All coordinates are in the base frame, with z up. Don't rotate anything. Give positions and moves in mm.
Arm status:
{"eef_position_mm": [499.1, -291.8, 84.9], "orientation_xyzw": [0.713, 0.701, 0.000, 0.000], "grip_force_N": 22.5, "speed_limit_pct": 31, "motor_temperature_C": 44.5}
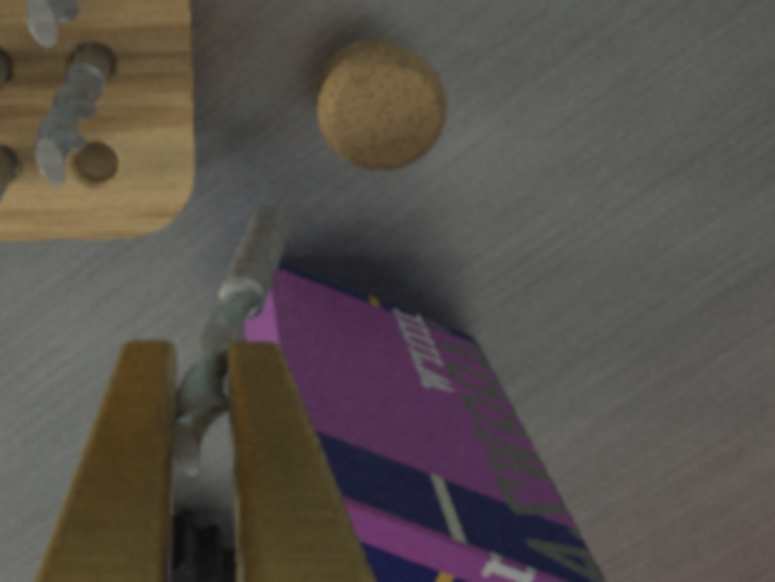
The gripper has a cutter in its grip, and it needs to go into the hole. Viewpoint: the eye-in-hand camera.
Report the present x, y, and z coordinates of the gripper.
[499.1, -291.8, 84.9]
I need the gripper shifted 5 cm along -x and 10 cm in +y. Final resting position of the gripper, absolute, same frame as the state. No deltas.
[449.1, -191.8, 84.9]
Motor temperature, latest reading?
44.5 C
